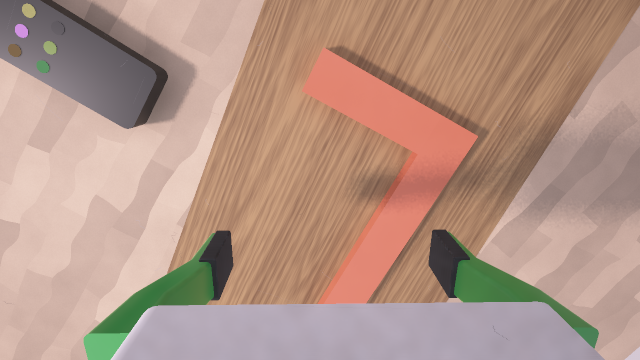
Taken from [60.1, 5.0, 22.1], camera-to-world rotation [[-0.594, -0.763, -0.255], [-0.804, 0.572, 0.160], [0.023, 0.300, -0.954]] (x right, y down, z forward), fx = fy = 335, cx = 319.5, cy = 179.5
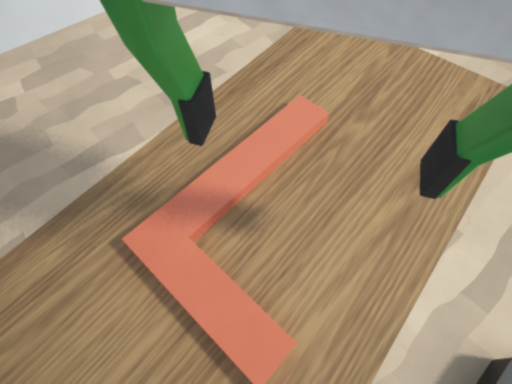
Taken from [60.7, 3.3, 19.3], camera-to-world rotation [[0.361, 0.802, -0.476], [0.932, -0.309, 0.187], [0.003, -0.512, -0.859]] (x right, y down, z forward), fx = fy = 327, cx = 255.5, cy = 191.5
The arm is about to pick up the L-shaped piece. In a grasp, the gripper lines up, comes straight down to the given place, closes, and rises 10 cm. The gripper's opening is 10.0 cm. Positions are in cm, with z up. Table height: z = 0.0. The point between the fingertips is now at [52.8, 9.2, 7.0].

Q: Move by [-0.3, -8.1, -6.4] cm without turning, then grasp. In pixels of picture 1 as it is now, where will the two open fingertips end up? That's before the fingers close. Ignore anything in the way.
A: [353, 136] and [505, 136]

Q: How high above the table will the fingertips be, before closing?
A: 0.7 cm

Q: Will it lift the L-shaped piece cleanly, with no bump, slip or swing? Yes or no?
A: Yes

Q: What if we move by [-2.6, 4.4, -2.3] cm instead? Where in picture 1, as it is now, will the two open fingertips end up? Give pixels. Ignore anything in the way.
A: [213, 298] and [377, 296]

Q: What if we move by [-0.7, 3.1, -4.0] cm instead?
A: [216, 251] and [373, 250]

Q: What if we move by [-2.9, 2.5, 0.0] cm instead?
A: [232, 311] and [418, 309]

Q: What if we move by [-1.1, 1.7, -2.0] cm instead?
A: [230, 260] and [402, 259]

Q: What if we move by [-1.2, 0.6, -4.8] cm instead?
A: [253, 230] and [406, 229]

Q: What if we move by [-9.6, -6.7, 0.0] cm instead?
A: [443, 307] and [623, 306]
